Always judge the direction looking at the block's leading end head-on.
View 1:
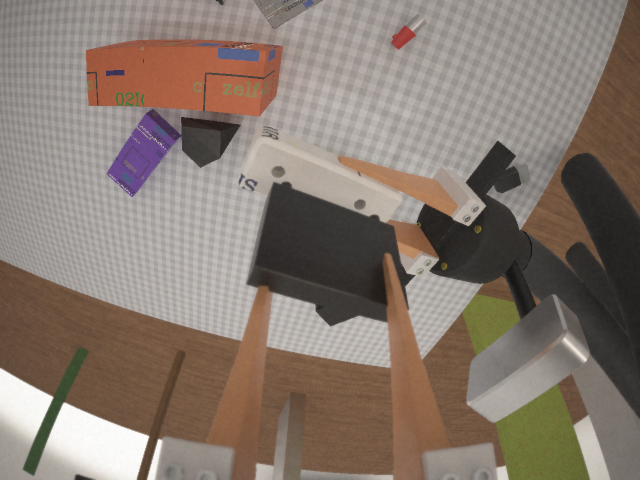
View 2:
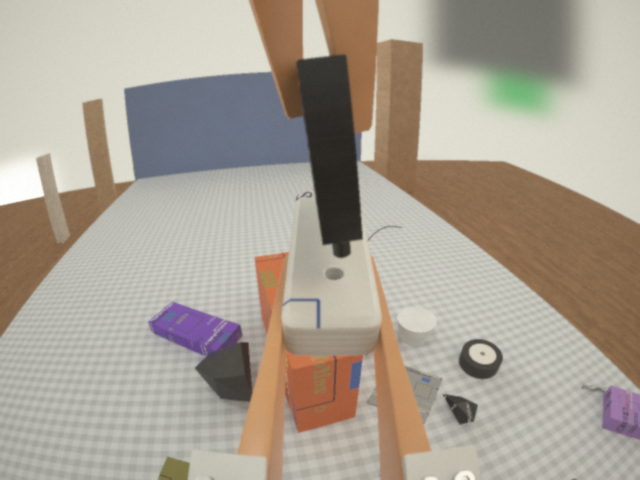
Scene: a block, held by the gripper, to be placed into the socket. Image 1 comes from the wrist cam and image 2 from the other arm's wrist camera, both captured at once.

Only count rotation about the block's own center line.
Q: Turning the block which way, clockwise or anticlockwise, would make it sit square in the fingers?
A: clockwise
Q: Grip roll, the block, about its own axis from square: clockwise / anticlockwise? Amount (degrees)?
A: 22.5 deg anticlockwise
